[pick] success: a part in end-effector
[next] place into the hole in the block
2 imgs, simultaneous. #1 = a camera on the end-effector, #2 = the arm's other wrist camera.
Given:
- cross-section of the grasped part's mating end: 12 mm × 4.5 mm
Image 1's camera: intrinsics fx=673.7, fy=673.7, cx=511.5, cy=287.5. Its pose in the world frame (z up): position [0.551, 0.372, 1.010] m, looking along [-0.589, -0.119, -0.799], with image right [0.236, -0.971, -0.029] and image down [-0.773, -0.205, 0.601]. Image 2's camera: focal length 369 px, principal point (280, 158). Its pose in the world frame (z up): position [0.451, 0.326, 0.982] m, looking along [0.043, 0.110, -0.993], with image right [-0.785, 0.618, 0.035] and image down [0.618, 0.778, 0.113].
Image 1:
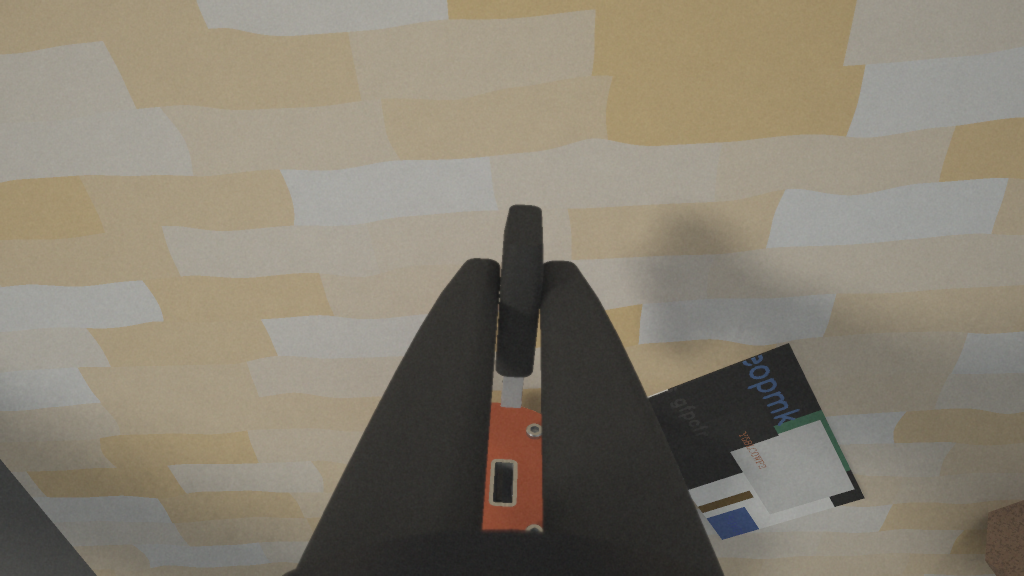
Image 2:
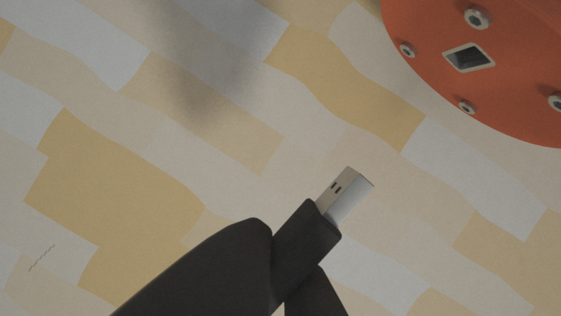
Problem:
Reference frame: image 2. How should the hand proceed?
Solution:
It's lined up and straight, so push it straight in.
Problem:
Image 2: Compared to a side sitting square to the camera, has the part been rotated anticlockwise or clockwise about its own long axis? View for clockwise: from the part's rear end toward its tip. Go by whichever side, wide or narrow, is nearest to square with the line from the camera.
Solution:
clockwise
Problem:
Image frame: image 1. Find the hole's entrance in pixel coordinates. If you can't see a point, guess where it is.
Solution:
(503, 482)
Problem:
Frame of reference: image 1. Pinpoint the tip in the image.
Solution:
(511, 388)
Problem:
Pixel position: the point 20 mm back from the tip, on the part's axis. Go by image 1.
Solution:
(517, 320)
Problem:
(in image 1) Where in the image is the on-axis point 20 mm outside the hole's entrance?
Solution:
(508, 429)
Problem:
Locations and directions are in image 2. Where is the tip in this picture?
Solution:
(360, 175)
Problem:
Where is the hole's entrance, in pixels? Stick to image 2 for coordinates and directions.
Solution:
(466, 58)
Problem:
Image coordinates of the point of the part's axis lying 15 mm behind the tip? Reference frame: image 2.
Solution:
(315, 224)
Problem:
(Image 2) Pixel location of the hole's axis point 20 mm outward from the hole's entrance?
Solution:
(403, 128)
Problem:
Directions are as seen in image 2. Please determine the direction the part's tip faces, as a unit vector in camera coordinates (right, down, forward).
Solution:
[0.66, -0.75, -0.06]
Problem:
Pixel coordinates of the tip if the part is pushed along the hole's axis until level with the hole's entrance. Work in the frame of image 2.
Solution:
(466, 58)
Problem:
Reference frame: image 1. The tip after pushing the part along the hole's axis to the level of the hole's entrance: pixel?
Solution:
(503, 482)
